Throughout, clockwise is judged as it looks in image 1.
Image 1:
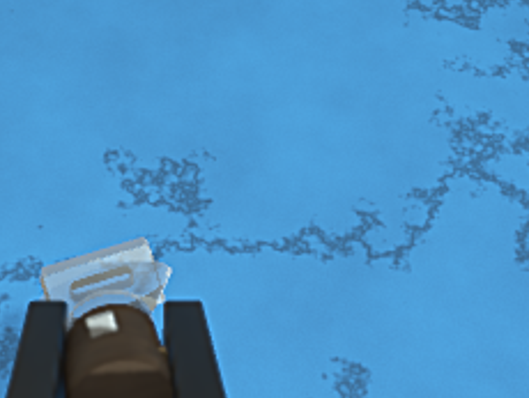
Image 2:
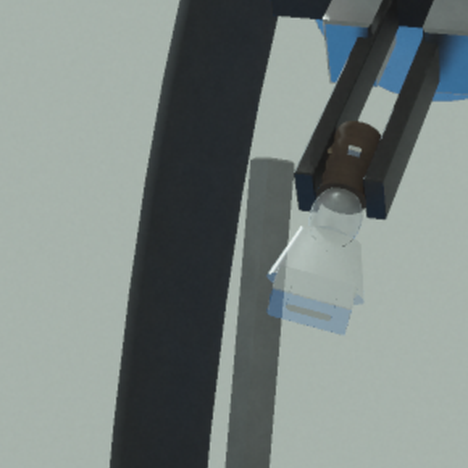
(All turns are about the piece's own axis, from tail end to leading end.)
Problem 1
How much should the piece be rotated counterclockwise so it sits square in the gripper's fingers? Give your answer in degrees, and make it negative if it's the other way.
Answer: -16
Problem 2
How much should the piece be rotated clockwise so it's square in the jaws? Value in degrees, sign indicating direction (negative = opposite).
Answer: 16
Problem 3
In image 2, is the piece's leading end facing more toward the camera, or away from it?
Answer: toward
